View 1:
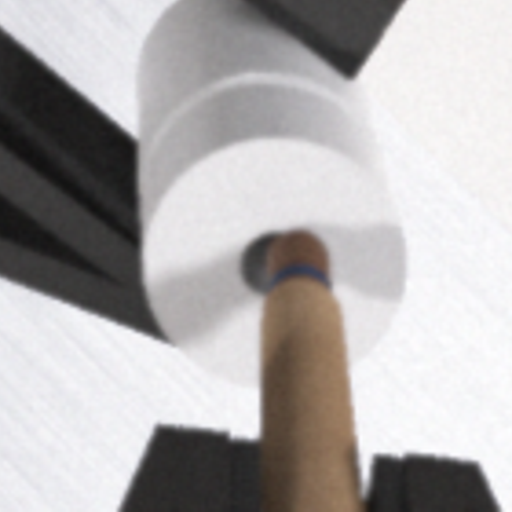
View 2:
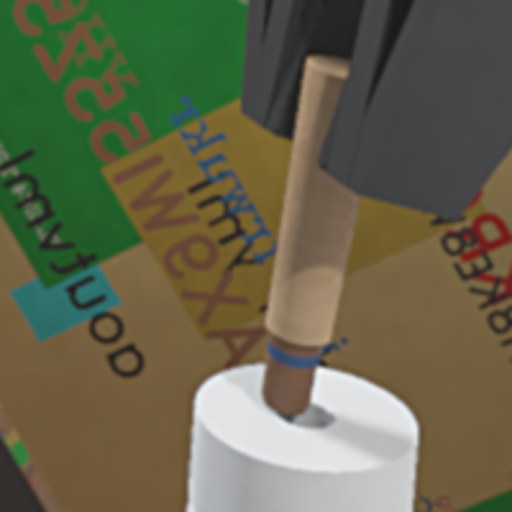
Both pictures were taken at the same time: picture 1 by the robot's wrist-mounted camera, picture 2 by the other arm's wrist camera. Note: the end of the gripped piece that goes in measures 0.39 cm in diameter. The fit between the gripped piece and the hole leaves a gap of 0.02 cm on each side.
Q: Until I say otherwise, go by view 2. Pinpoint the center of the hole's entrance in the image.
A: [305, 414]
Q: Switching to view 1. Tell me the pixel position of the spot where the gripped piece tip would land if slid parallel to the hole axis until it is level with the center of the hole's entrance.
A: [298, 250]
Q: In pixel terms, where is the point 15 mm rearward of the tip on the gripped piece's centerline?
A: [307, 432]
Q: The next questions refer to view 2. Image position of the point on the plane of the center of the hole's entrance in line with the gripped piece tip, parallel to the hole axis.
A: [284, 407]
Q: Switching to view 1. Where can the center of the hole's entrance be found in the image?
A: [275, 265]
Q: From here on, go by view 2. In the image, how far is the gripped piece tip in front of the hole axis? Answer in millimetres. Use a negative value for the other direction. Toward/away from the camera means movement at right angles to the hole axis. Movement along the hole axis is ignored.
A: -0.5
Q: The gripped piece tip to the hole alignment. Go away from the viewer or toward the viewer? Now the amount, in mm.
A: Toward, 0.5 mm
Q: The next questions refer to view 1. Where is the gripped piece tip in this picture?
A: [298, 252]
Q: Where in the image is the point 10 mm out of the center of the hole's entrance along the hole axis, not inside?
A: [291, 367]
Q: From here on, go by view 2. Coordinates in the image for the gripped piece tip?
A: [284, 404]
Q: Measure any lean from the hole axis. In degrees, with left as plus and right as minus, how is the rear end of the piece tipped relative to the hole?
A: -6°
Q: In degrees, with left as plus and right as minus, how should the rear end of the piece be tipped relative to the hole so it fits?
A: +6°
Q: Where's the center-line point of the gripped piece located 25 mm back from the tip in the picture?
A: [344, 79]
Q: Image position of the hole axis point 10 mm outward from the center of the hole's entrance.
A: [315, 281]
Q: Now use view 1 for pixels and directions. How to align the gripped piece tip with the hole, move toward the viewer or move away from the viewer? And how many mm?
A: Away, 0.8 mm
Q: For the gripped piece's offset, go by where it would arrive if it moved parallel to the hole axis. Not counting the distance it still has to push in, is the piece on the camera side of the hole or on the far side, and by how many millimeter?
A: On the camera side, 0.8 mm.
